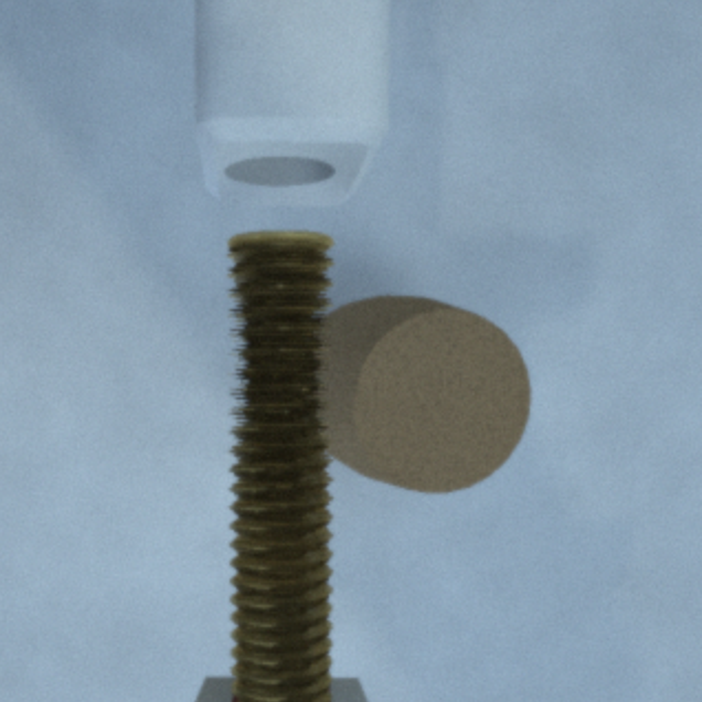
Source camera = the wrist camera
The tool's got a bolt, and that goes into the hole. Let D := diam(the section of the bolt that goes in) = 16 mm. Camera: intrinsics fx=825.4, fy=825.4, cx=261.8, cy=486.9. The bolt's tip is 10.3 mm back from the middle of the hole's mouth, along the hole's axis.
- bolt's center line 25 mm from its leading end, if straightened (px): (280, 412)
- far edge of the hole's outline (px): (279, 186)
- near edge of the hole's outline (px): (279, 156)
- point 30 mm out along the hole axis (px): (279, 377)
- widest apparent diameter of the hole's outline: 111 px
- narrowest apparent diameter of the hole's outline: 30 px
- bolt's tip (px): (280, 238)
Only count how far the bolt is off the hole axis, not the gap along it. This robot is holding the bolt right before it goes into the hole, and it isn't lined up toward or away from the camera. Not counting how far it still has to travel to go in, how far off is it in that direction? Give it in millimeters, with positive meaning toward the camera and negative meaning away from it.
+4.2 mm
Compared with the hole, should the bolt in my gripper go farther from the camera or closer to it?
It should go farther from the camera.
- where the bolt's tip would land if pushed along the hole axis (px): (280, 164)
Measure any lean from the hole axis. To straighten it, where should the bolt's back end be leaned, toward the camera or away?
It should be leaned toward the camera.
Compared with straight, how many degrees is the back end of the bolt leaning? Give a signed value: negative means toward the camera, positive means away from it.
+2°
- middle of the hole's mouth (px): (279, 172)
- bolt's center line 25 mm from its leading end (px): (280, 412)
